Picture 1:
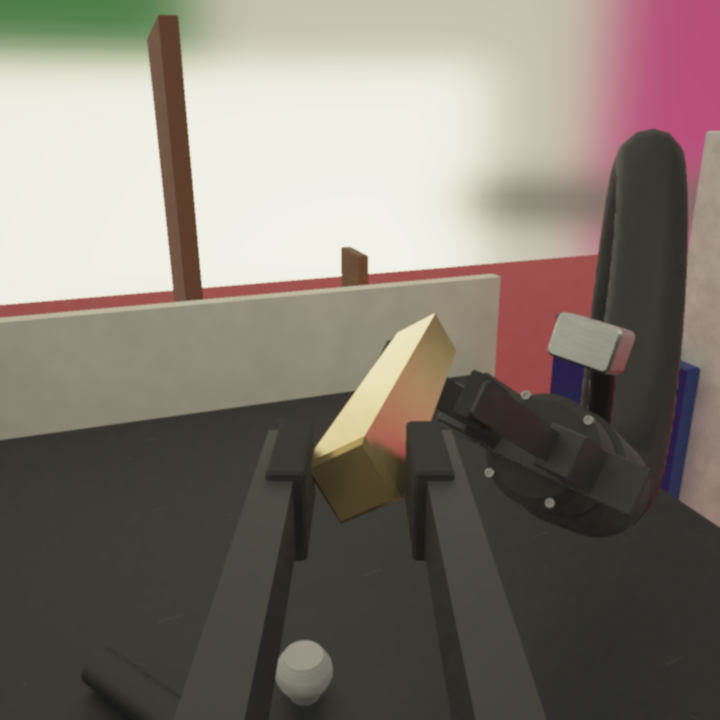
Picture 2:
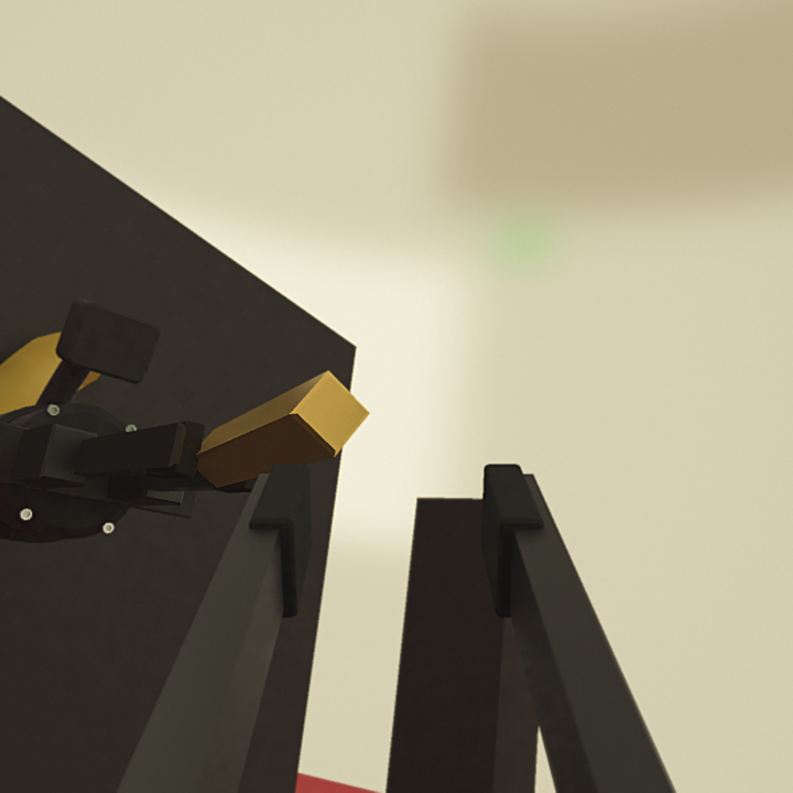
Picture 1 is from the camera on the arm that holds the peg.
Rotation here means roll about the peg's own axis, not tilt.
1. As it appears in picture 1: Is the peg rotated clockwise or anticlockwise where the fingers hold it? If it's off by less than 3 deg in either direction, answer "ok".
anticlockwise
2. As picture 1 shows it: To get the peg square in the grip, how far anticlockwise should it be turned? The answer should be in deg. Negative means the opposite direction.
-31
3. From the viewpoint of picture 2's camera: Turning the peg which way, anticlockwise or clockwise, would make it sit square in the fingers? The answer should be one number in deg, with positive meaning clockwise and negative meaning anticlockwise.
-31
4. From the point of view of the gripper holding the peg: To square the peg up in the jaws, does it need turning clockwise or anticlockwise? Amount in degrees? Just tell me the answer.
clockwise, 31 deg
